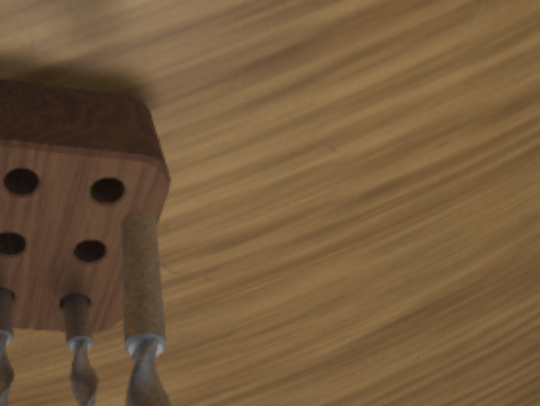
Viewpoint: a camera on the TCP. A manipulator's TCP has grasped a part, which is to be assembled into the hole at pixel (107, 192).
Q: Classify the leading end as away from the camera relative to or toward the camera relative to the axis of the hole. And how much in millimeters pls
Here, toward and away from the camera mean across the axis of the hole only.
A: Toward, 11.6 mm
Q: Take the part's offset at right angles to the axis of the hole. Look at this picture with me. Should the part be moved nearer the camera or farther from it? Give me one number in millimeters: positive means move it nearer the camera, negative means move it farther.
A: -11.6 mm
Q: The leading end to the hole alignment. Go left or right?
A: Left
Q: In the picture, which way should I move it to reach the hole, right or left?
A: left
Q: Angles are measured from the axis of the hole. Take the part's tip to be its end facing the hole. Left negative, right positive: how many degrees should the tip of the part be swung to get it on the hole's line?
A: -7°
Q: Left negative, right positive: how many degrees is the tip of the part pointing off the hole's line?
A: 7°
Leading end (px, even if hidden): (138, 221)
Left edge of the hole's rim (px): (90, 195)
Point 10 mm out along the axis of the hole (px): (113, 221)
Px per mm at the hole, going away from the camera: 3.4
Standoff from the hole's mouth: 23.7 mm
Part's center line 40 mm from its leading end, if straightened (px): (180, 396)
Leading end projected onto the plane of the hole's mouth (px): (121, 147)
